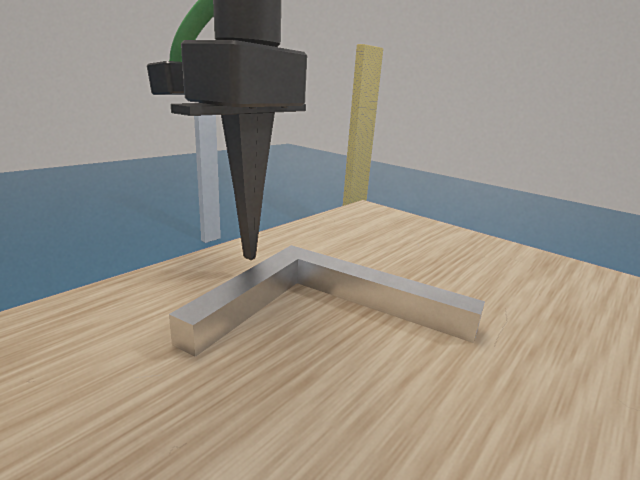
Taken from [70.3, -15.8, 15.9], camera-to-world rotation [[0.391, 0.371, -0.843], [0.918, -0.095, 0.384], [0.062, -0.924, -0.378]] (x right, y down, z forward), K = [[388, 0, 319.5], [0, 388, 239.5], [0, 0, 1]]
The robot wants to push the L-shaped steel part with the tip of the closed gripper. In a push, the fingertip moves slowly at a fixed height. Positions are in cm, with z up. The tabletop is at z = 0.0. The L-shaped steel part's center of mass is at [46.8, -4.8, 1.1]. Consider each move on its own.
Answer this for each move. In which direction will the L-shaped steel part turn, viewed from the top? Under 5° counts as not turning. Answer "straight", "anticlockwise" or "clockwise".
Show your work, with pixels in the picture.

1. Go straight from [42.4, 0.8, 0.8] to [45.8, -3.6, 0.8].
Center of mass: [320, 291]
Path: [357, 262] to [329, 286]
Looking along the push, its line passes 0.1 cm right of the center of mass.
That leaves almost no lever to turn it.
Answer: straight

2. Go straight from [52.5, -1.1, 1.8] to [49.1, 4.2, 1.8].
Center of mass: [320, 291]
Path: [404, 315] to [436, 281]
Looking along the push, its line passes 6.8 cm right of the center of mass.
Pushing on the right turns it counterclockwise.
Answer: anticlockwise
